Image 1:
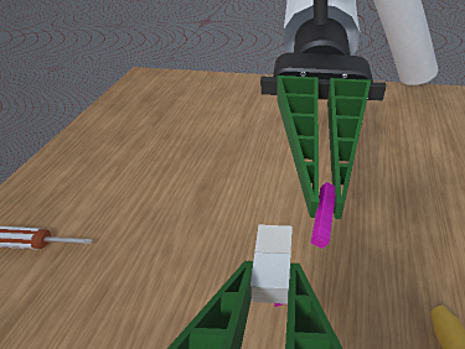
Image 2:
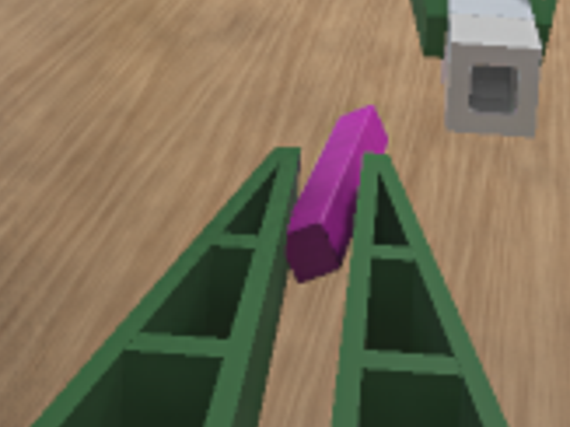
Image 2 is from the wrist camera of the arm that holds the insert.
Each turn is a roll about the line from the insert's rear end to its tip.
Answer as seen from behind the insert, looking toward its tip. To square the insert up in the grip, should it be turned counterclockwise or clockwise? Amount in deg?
Clockwise, 29 degrees
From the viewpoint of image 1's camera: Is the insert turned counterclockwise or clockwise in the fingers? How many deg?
Clockwise, 29 degrees
